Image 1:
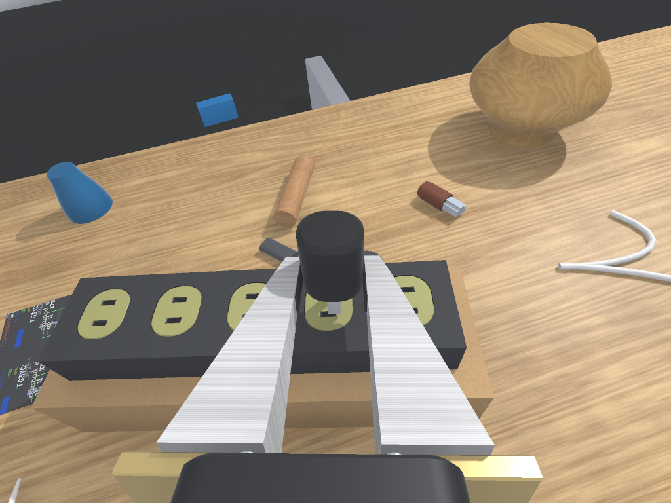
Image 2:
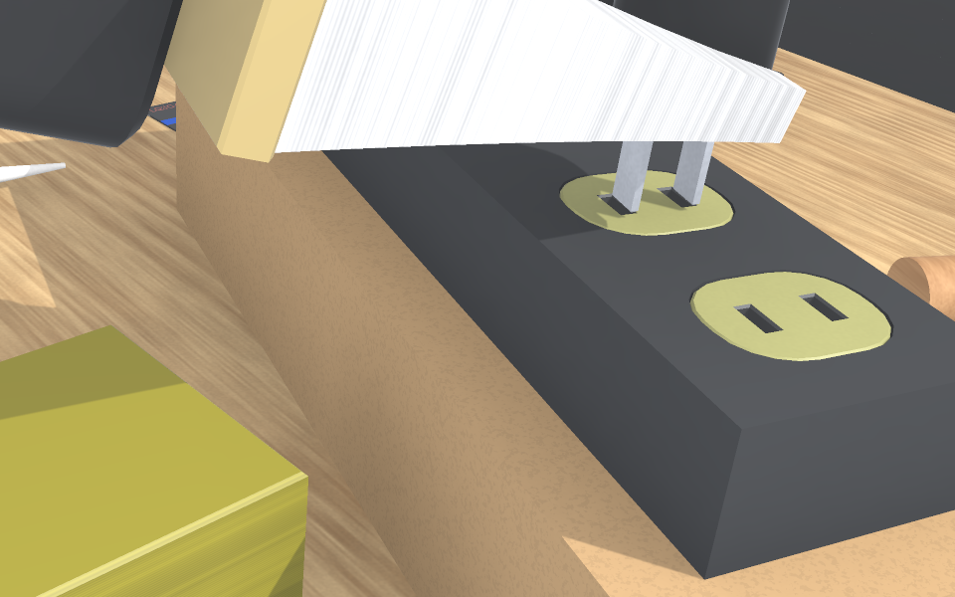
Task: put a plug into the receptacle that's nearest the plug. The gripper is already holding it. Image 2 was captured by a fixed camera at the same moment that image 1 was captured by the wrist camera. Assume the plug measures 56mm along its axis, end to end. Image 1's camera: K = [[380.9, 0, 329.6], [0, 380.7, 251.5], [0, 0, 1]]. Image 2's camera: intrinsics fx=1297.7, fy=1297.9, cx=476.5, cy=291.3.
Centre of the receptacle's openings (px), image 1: (328,303)
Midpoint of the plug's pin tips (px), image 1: (334,302)
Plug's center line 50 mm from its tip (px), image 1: (330,238)
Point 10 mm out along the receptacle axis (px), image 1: (326,292)
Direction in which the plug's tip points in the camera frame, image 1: [0.04, 0.63, 0.77]
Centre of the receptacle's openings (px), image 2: (647,200)
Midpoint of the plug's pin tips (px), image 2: (655,201)
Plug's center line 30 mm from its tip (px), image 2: (691,37)
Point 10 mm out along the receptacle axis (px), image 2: (656,148)
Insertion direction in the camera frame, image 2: [-0.11, 0.87, 0.48]
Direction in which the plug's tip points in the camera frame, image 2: [-0.13, 0.85, 0.51]
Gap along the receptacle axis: 1 mm
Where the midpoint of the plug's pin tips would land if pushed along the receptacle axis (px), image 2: (654,208)
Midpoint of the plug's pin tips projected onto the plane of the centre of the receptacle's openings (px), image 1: (334,304)
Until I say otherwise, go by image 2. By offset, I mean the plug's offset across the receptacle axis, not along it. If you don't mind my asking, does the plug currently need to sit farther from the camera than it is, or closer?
farther
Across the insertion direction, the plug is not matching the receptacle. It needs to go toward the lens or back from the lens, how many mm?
Back from the lens, 3 mm.
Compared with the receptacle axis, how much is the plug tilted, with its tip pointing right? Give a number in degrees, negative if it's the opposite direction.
-1.6
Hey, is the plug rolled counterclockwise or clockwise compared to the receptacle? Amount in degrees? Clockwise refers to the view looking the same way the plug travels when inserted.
Clockwise, 0.6°
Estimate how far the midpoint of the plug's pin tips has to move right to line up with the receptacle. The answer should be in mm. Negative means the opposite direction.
-1
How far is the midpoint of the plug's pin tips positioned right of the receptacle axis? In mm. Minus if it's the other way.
1
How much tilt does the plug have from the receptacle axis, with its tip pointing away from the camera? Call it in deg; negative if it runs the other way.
2.0
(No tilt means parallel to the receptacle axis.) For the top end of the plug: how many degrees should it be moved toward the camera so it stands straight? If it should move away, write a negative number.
-2.0°
